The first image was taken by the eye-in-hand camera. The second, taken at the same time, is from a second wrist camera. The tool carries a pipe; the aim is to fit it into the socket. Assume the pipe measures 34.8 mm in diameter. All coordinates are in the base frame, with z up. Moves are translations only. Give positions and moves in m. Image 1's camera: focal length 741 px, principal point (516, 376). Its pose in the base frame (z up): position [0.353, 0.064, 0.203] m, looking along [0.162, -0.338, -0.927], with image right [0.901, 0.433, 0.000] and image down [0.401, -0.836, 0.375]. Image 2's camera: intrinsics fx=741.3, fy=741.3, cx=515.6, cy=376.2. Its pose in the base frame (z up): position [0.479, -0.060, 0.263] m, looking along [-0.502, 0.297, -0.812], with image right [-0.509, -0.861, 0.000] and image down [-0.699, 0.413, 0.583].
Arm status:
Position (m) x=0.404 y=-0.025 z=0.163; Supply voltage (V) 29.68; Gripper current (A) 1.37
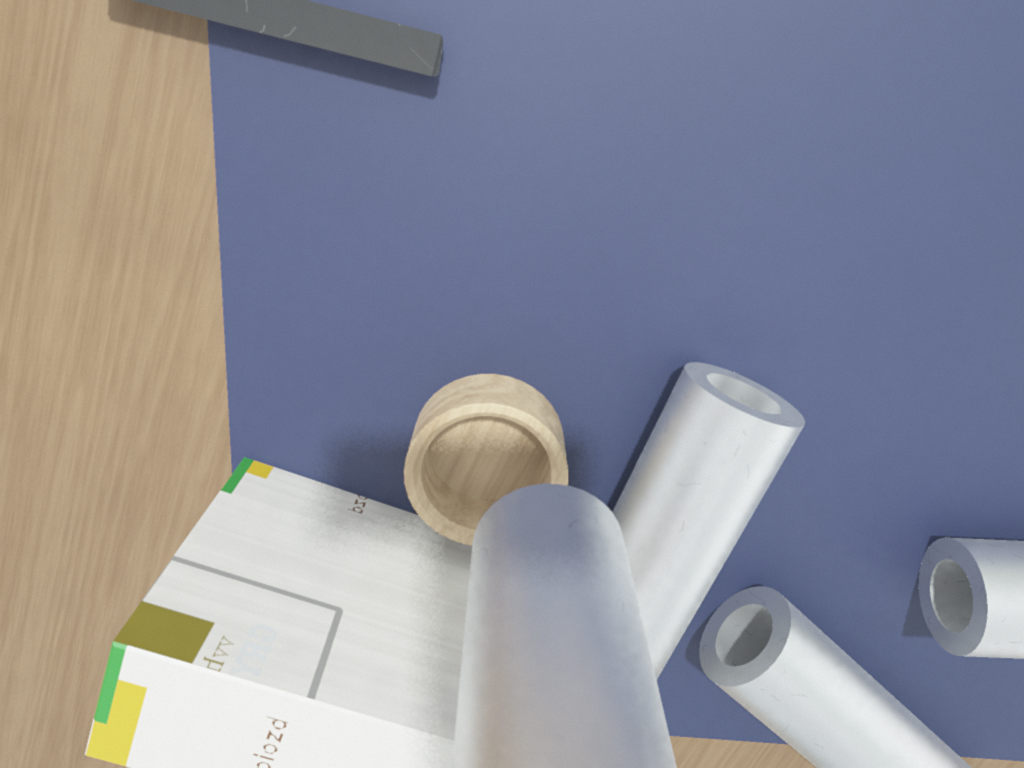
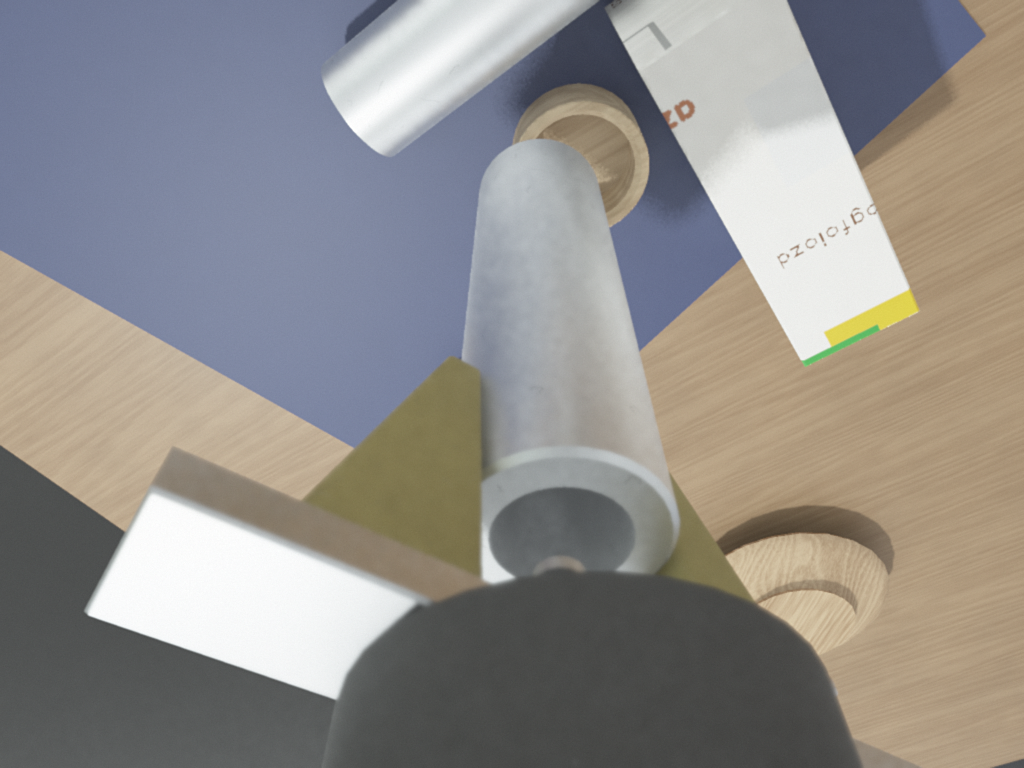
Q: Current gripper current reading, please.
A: 1.37 A
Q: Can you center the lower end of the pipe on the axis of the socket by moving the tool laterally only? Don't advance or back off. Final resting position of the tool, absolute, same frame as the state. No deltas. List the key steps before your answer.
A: Now at x=0.404 y=-0.025 z=0.163
Move by x=-0.013 y=-0.010 z=0.000
x: 0.404 - 0.013 = 0.391
y: -0.025 - 0.010 = -0.035
z: 0.163 + 0.000 = 0.163
Final answer: x=0.391 y=-0.035 z=0.163
